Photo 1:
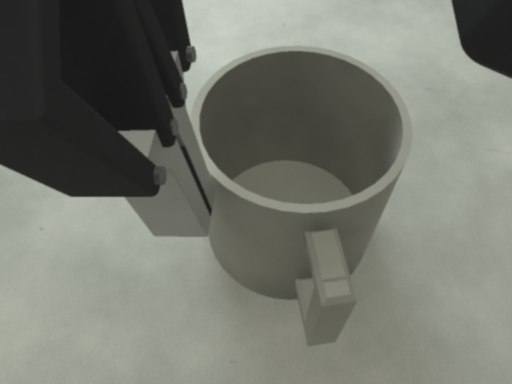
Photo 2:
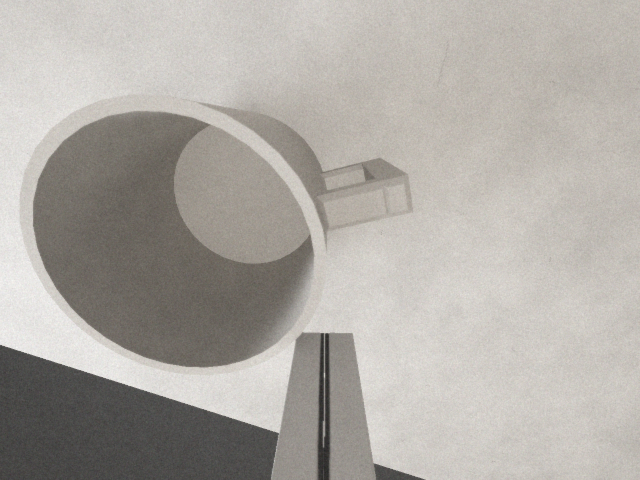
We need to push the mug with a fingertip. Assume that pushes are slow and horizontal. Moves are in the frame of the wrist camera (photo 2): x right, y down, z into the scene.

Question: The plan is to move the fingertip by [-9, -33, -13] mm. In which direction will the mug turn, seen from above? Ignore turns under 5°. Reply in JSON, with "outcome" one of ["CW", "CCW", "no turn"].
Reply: {"outcome": "CCW"}

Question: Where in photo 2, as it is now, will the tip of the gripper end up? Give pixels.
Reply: [297, 261]

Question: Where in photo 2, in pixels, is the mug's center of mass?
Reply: [242, 210]

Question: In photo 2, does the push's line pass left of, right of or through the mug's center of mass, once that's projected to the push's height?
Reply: Right of it

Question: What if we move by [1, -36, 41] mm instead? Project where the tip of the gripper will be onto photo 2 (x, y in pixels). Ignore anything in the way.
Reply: [326, 248]

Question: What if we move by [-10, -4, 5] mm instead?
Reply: [296, 337]

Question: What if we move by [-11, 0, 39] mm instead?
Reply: [300, 321]

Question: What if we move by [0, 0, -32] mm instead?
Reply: [326, 400]
